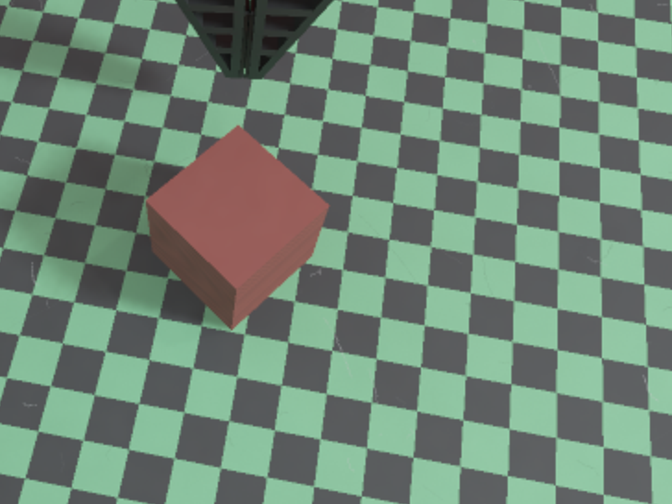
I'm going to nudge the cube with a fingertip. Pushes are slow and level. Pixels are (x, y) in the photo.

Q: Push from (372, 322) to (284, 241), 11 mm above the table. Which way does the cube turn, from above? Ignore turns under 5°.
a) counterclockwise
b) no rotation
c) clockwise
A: a
